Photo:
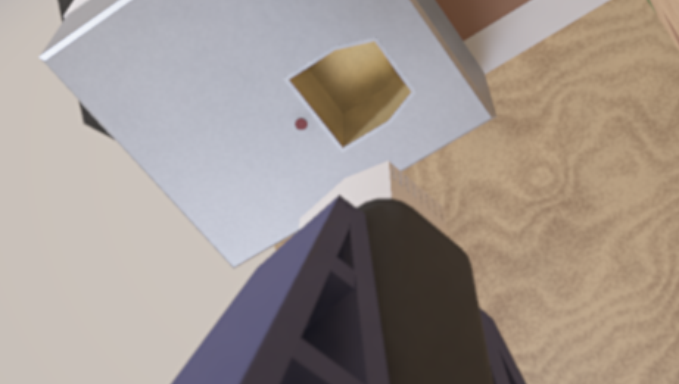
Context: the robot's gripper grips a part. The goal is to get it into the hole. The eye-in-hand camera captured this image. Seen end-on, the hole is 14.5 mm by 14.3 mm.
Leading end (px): (377, 216)
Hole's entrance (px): (354, 90)
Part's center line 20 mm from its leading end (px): (381, 315)
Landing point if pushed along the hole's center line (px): (372, 115)
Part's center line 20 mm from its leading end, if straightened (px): (381, 315)
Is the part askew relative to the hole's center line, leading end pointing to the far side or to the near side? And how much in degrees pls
0.0°
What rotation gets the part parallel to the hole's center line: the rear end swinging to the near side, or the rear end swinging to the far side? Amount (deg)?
0.0°
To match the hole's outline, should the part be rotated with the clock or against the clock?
with
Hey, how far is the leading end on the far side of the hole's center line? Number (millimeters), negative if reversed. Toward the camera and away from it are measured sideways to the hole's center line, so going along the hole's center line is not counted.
4.2
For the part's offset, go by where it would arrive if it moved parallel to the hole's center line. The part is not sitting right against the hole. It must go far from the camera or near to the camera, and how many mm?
Near to the camera, by 4.2 mm.
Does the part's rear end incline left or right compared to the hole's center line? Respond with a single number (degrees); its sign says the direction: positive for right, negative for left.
0.0
